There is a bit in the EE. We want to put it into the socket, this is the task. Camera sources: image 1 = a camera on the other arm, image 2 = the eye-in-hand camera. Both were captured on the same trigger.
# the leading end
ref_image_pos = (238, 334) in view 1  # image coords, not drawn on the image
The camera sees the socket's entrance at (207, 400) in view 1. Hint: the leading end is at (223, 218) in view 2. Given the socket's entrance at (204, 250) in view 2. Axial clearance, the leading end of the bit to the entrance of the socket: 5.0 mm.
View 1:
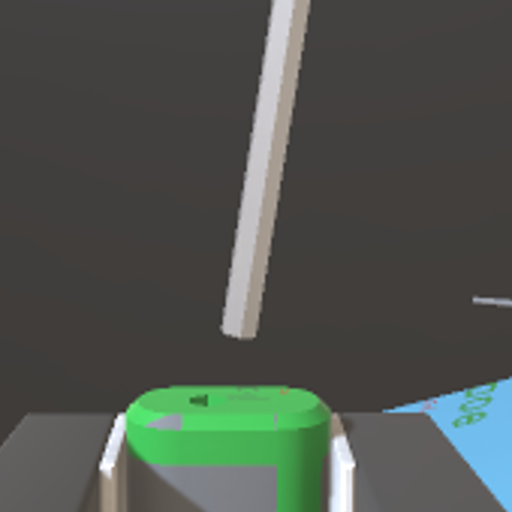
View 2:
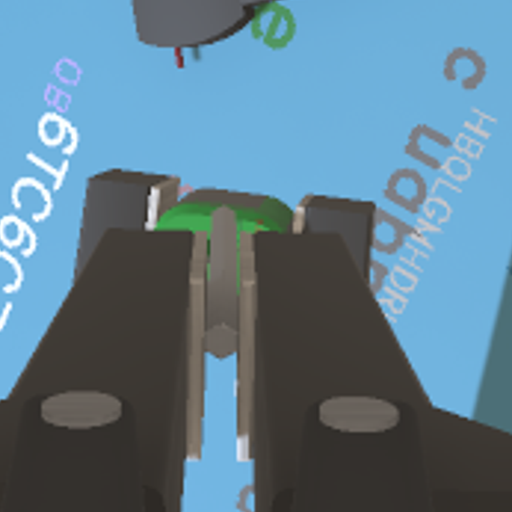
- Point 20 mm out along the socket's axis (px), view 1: (207, 189)
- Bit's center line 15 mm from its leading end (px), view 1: (262, 183)
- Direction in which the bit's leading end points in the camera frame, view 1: [-0.16, 0.96, 0.23]
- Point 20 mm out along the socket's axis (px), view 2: (177, 282)
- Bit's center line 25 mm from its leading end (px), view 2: (222, 263)
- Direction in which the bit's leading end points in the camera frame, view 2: [-0.01, -0.15, 0.99]
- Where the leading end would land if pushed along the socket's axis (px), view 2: (229, 211)
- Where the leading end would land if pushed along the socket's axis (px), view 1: (238, 384)

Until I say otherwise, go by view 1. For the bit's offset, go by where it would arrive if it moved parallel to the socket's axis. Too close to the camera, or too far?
Too far.

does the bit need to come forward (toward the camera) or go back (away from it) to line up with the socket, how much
forward, 5.9 mm

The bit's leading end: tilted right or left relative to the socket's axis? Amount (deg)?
8.7° left

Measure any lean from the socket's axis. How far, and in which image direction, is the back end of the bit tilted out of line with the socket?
8.7° to the right

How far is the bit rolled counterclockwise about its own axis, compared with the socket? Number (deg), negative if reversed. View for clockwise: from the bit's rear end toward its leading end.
5.3

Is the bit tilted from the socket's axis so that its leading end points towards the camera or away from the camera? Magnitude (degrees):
1.2° away

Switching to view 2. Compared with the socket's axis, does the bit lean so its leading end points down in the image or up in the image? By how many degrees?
2.0° up

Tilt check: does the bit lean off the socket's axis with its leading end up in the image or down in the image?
Up
